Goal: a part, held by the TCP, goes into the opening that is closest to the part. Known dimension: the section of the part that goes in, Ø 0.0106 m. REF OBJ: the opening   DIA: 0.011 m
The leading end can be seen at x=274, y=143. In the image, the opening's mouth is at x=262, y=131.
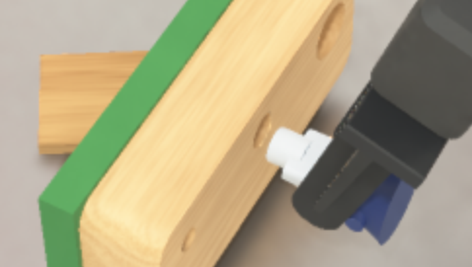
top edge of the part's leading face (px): x=282, y=127
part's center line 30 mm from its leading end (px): x=370, y=187
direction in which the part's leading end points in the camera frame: [-0.88, -0.38, 0.29]
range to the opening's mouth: 58.3 cm
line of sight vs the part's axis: 75.6°
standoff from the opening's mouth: 8 mm
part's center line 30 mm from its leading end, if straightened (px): x=370, y=184
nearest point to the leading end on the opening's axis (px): x=287, y=141
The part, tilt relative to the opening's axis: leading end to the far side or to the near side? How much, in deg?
near side, 1.9°
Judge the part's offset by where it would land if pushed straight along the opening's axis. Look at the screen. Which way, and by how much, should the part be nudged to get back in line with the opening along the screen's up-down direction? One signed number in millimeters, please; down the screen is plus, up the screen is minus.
-2 mm
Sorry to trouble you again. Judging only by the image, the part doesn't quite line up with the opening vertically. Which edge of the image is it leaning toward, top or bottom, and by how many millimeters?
Bottom, 2 mm
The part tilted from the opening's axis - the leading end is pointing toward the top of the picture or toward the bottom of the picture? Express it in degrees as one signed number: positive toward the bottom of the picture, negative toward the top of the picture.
-1.5
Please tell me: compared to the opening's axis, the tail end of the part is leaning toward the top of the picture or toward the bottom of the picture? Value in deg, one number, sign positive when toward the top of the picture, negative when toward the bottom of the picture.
-1.5
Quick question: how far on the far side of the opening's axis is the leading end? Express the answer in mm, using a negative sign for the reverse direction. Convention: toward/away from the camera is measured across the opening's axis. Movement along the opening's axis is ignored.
-11
